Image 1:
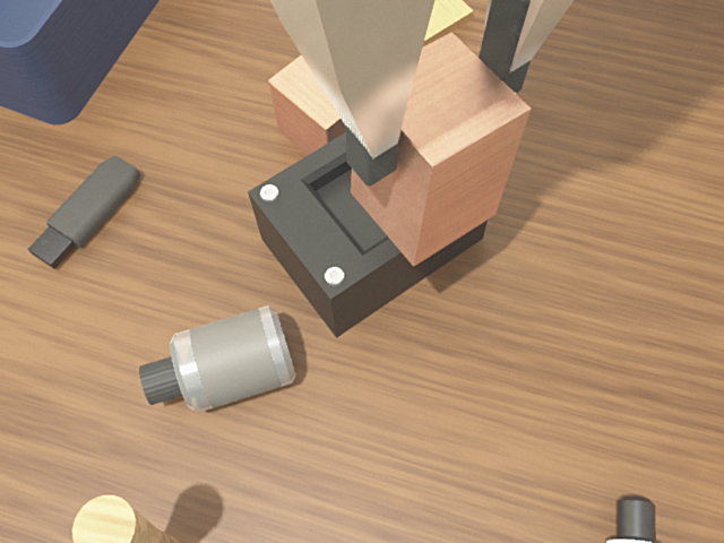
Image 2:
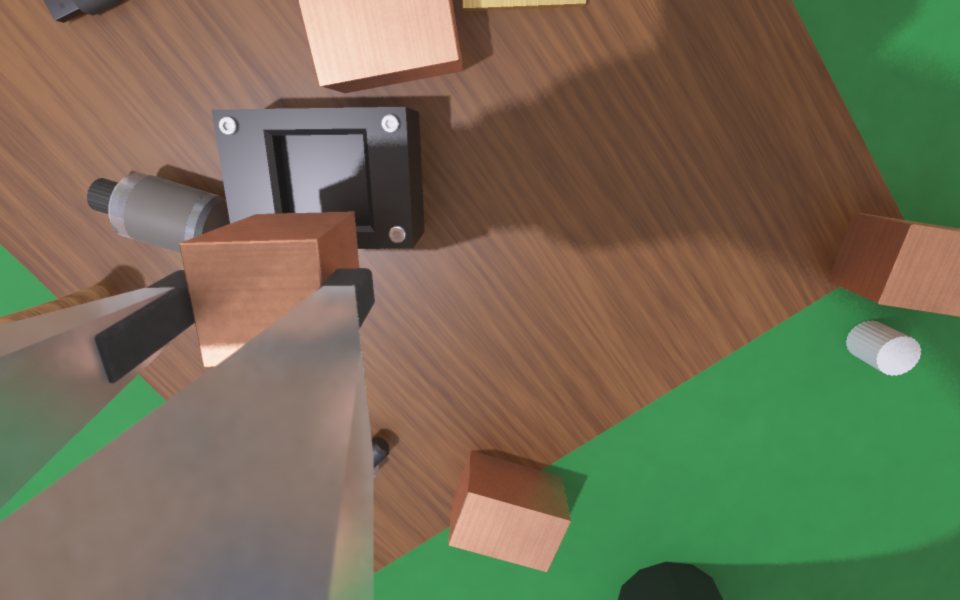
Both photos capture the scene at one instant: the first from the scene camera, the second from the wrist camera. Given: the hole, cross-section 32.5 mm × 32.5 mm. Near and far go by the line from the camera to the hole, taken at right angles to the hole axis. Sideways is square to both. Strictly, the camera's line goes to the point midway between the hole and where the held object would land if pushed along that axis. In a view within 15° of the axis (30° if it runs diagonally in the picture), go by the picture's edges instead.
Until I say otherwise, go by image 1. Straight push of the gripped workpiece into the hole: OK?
Not yet. Swing the gripped workpiece's tail end 3 degrees left and 3 degrees toward the camera, pivoting on its tip. Shift the gripped workpiece 16 mm left and 18 mm away from the camera. Then guide it straight in.
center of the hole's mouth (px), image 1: (374, 189)
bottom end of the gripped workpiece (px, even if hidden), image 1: (422, 204)
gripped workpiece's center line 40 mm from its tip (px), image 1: (438, 119)
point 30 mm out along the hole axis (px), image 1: (373, 137)
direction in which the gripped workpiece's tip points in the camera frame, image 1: [-0.03, 0.48, 0.88]
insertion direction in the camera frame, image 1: [0.03, 0.43, 0.90]
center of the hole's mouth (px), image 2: (320, 182)
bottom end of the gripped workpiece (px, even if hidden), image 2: (311, 259)
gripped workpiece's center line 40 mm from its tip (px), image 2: (271, 294)
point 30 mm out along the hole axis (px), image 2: (288, 190)
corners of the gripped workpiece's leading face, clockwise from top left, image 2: (257, 215), (353, 212), (361, 301), (271, 304)
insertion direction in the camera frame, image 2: [0.02, -0.31, 0.95]
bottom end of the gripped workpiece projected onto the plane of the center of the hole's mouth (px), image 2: (330, 246)
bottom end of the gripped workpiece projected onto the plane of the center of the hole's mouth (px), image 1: (419, 236)
